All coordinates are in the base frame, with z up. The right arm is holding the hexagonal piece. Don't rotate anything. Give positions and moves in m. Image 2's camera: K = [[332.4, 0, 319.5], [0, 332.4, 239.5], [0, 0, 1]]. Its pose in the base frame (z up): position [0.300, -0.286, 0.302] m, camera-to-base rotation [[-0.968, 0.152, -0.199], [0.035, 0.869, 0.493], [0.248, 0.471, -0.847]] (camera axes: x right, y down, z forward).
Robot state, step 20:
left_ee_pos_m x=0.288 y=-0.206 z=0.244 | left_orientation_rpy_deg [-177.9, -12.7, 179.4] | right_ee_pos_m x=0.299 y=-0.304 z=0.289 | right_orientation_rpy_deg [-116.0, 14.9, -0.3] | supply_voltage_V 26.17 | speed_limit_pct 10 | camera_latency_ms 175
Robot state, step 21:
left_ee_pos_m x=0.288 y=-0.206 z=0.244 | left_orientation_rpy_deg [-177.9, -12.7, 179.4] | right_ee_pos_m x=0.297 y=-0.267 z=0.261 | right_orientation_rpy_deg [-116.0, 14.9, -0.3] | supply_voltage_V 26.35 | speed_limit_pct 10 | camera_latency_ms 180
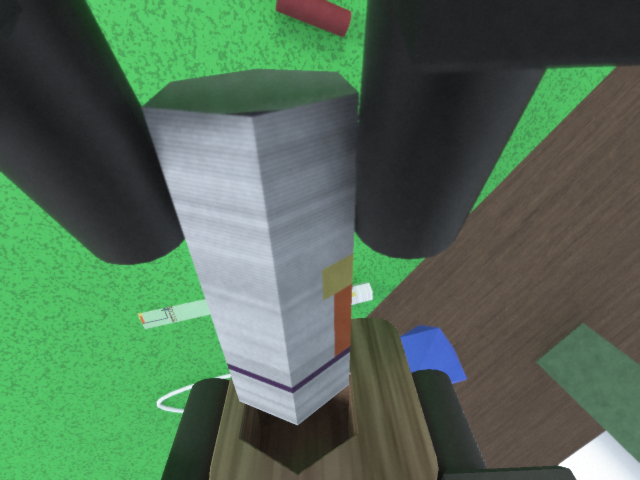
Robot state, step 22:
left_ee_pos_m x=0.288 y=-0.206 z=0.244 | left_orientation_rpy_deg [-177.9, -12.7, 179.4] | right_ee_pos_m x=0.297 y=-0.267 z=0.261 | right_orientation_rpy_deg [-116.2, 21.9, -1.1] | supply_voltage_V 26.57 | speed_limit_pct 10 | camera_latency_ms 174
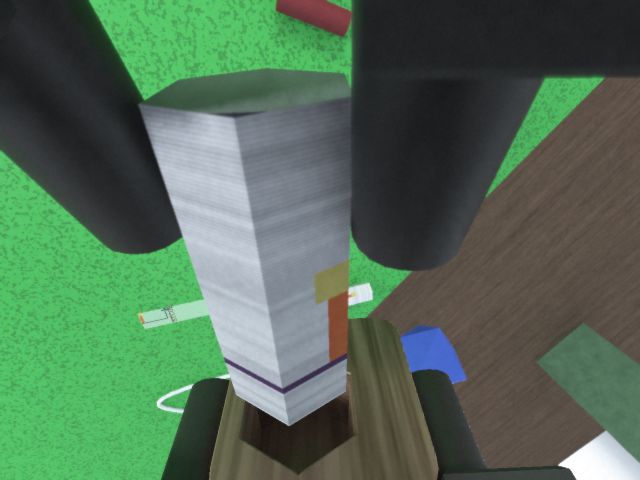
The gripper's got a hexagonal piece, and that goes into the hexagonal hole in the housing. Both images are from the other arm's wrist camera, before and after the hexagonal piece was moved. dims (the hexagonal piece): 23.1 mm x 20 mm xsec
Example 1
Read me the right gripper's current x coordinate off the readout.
0.297 m
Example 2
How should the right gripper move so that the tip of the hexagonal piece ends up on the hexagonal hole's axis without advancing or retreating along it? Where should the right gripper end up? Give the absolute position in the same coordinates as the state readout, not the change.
x=0.296 y=-0.267 z=0.261
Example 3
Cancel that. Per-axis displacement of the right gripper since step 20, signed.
x=-0.002 y=0.037 z=-0.028
